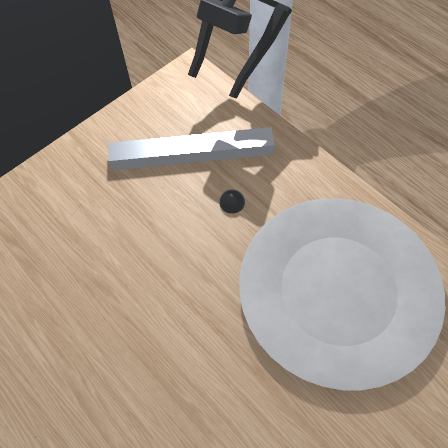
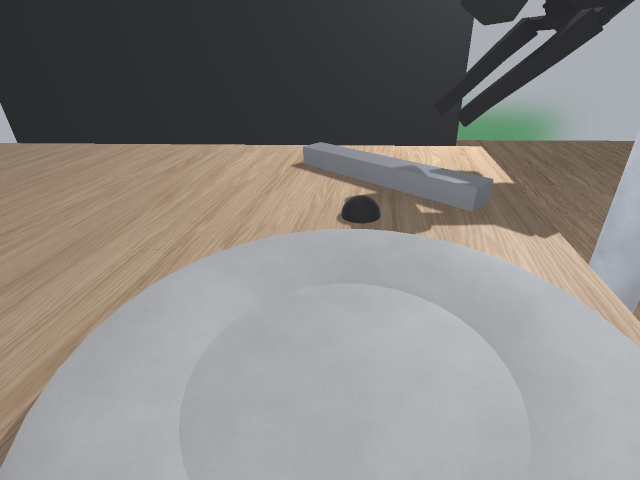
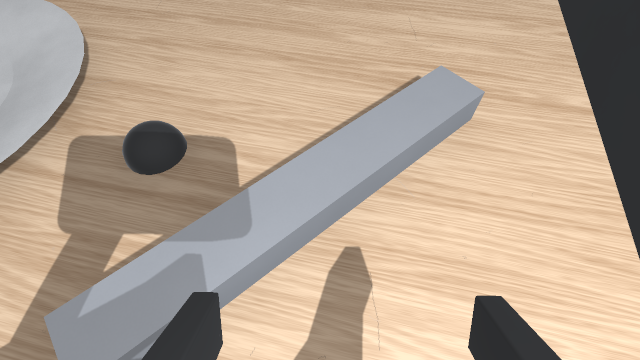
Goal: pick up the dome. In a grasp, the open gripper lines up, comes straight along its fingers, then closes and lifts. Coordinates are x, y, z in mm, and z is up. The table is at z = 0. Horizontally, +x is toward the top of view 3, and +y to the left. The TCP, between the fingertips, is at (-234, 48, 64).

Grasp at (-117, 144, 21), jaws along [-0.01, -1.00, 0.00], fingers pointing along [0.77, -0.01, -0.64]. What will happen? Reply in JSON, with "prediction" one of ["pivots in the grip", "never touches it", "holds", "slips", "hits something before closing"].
{"prediction": "slips"}
